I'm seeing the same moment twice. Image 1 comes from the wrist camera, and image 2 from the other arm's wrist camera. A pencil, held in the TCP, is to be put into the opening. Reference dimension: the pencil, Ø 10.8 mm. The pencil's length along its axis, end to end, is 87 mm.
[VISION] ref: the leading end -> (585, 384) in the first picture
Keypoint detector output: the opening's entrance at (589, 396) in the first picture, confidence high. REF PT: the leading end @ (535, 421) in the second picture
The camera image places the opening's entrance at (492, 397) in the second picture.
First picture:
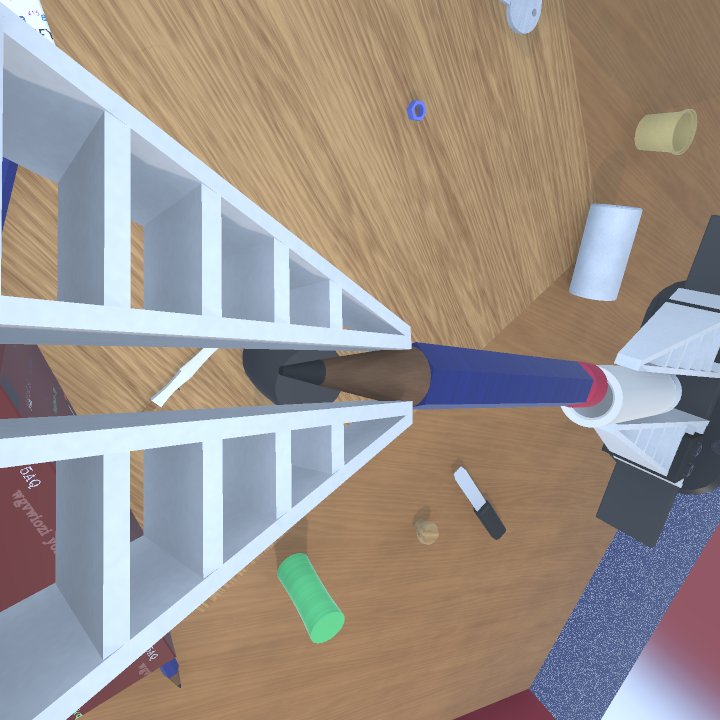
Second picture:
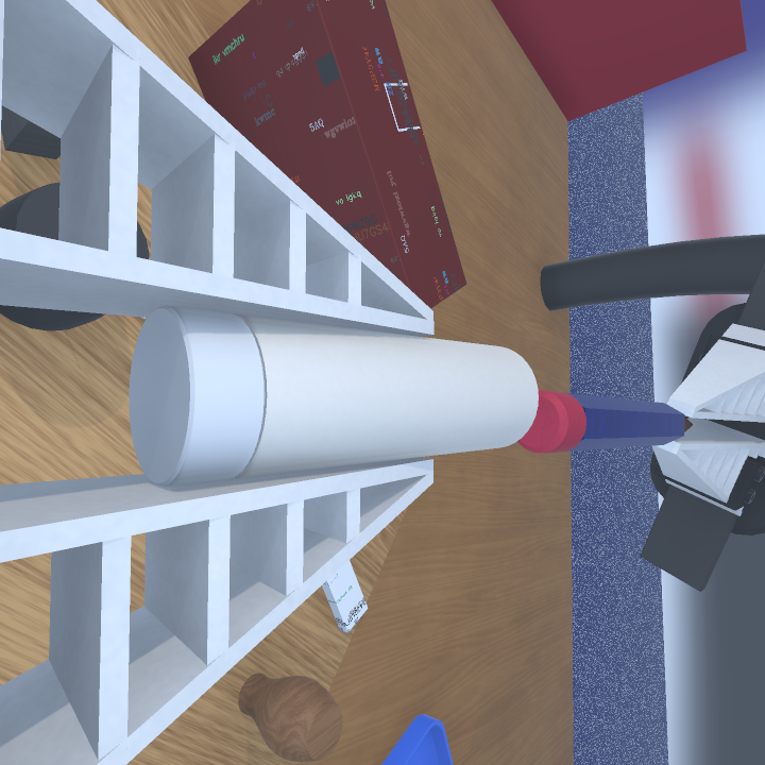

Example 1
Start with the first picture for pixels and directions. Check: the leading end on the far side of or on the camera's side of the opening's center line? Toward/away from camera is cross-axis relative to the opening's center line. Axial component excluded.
Camera's side
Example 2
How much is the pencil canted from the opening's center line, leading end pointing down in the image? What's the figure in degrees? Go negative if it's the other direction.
2
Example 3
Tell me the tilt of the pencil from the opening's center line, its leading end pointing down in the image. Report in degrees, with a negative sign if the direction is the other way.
2
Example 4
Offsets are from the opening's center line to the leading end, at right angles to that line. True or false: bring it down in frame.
True
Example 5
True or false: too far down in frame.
False
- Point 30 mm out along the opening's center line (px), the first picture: (531, 401)
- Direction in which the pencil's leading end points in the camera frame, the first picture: [0.74, 0.05, 0.67]
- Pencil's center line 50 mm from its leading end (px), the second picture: (643, 423)
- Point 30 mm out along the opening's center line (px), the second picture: (580, 397)
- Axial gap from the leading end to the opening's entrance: 10 mm
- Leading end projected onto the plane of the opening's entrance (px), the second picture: (502, 423)
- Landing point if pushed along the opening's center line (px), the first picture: (601, 383)
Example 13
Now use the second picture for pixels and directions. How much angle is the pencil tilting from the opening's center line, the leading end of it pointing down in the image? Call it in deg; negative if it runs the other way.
-2
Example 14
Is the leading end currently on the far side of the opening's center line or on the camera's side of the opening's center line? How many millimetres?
Camera's side, 2 mm
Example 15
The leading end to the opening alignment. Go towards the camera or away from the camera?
Away
